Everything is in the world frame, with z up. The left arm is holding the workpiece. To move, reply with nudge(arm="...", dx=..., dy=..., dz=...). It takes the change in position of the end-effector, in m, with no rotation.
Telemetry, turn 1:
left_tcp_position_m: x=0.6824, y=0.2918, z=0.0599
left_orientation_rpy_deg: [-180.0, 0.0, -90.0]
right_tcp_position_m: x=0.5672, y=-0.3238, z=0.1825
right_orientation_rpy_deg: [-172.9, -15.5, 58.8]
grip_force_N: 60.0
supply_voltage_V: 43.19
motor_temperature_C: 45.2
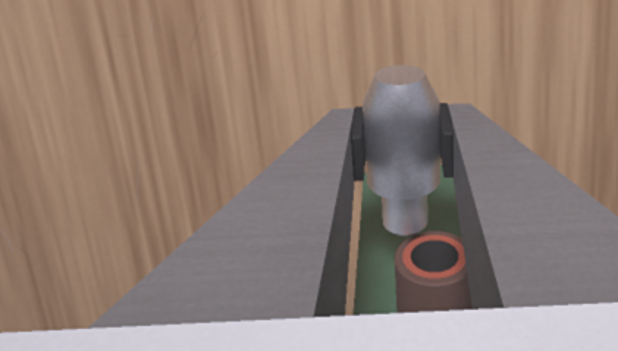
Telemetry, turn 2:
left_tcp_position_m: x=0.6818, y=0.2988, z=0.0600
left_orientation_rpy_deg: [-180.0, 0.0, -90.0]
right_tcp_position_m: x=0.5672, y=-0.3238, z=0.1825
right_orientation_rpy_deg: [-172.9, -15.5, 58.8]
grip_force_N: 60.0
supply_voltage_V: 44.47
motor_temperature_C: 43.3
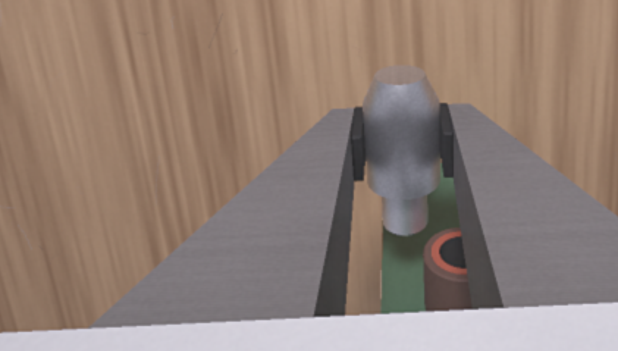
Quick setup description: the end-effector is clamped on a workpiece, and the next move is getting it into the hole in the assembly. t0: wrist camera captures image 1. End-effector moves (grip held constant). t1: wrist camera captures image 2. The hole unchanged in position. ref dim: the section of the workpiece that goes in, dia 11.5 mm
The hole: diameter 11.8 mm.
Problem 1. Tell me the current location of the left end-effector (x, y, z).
x=0.6818, y=0.2988, z=0.0600
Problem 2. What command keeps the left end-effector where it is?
nudge(arm="left", dx=0.0000, dy=0.0000, dz=0.0000)
